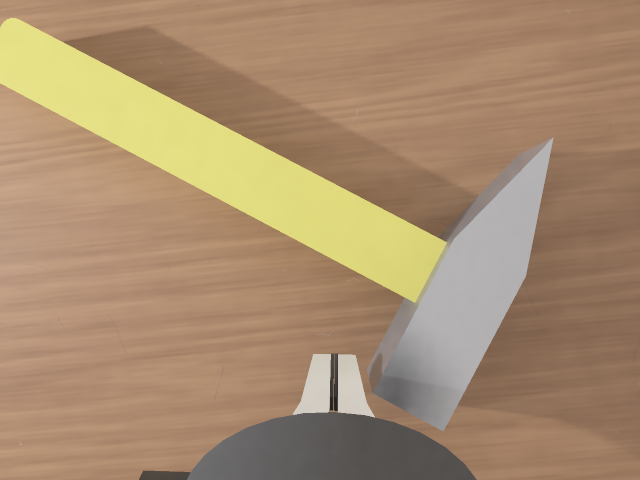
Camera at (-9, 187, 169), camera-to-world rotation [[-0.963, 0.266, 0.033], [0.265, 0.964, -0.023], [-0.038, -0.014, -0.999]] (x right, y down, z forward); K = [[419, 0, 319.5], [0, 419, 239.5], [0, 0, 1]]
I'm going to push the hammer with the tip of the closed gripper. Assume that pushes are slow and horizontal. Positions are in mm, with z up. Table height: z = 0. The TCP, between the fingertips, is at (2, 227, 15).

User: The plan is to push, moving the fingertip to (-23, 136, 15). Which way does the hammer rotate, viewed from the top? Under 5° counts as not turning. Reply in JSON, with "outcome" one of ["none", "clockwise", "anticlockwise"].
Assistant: {"outcome": "clockwise"}
